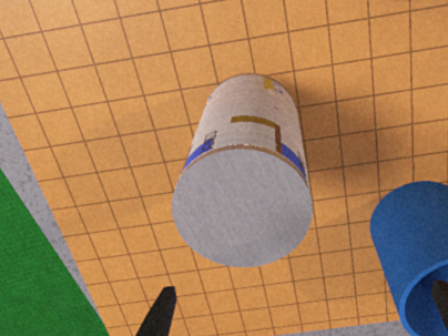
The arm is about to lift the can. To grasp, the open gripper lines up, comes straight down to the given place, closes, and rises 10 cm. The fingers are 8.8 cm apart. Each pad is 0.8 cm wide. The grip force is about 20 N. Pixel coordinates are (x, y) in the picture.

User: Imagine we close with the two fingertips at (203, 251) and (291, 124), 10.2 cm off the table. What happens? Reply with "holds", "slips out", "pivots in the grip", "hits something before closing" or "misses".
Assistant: holds
